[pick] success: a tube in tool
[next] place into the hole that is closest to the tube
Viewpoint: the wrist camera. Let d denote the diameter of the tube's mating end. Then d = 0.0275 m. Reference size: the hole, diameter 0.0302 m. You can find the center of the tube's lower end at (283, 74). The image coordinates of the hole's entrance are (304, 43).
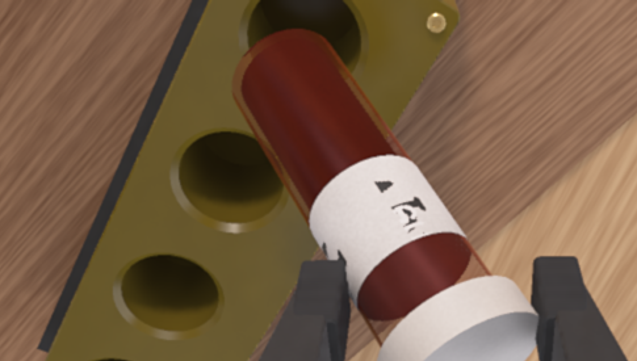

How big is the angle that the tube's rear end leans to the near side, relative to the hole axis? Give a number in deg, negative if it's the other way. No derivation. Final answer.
-15
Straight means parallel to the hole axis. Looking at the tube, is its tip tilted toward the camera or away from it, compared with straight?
toward
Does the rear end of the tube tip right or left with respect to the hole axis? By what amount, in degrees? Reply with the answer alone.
Right, 29°
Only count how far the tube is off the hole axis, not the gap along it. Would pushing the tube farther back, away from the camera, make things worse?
Yes
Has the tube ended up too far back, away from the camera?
Yes
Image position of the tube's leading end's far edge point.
(272, 114)
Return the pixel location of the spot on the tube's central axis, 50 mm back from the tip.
(374, 215)
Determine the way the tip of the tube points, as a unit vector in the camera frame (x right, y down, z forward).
[-0.49, -0.75, 0.44]
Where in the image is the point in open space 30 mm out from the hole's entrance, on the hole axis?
(299, 86)
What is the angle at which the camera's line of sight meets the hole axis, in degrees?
19°
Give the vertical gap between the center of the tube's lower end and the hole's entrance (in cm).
1.97 cm
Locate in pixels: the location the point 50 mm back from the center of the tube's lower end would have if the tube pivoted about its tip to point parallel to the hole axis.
(268, 166)
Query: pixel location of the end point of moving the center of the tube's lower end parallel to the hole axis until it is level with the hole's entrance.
(288, 47)
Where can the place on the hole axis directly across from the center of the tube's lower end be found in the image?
(301, 70)
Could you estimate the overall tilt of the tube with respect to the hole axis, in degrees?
32°
